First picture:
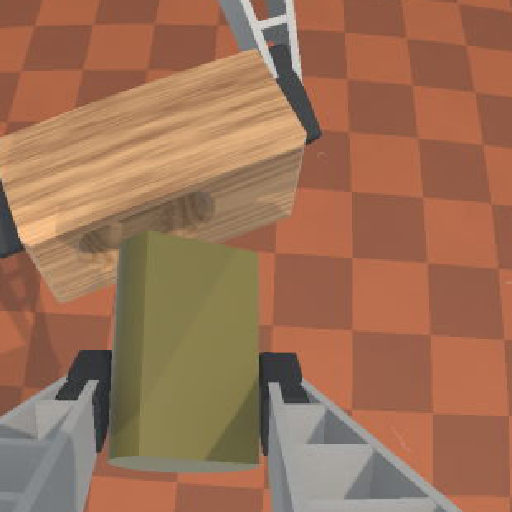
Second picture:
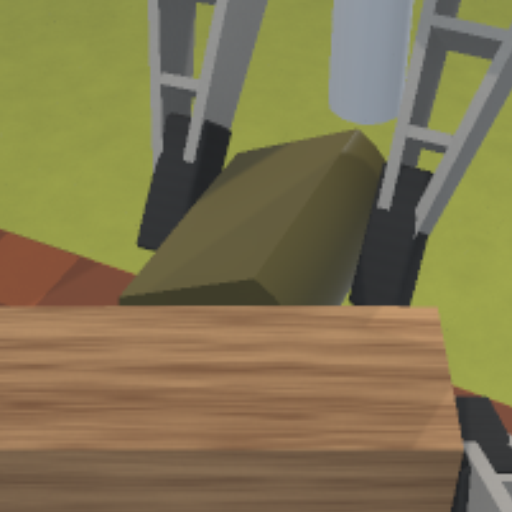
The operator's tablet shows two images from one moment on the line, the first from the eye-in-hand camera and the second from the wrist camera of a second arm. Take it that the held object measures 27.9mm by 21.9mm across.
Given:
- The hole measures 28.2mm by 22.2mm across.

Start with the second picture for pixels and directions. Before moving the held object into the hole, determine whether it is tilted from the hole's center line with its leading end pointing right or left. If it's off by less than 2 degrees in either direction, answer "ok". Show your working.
Leading end at (207, 334)
30 mm back along its center line: (288, 218)
If it were straight, that would be at (213, 208)
The difference has a component of 75.2 px right
At about 6.35 px/mm, that's 75.2 / 6.35 = 11.8 mm
Its rear end leans asin(11.8 / 30) = 23° that way, so its leading end points left
So: left
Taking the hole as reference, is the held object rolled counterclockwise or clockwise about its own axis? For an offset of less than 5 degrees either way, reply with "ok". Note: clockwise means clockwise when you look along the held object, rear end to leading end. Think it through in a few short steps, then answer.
Across its leading end, its midline runs from (173, 270) to (239, 395)
Matched to the hole, that would run from (205, 272) to (209, 391)
So it's rolled about 25° clockwise
So: clockwise
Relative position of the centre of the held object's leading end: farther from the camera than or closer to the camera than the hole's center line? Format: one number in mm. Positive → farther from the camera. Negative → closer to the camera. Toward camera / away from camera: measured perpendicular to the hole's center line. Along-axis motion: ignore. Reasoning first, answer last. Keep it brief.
The second picture: leading end at (207, 334), hole at (249, 376)
The first picture: leading end at (188, 256), hole at (146, 231)
Let g be the gap along the axis, d the offset away from the second picture's camera, and s the offset to the right in the second picture
s ≈ -5.7 mm
In the second picture it looks 5.8 mm out along the axis: 0.7 g - 0.72 d - 0.02 s = 5.8
In the first picture it looks 7.7 mm out along the axis: 0.9 g + 0.44 d - 0.02 s = 7.7
Solving: g = 8.3 mm, d = 0.2 mm
So: 0.2
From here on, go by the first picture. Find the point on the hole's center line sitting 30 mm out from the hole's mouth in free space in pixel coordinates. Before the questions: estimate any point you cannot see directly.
(203, 364)
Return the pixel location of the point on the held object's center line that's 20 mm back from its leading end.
(185, 353)
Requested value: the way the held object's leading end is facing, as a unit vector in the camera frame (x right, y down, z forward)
[0.02, -0.95, 0.30]
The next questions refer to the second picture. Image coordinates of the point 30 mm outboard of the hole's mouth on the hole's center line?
(249, 240)
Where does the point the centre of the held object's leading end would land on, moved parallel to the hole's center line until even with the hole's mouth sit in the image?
(205, 377)
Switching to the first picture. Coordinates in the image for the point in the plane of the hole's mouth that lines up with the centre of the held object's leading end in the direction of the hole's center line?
(173, 221)
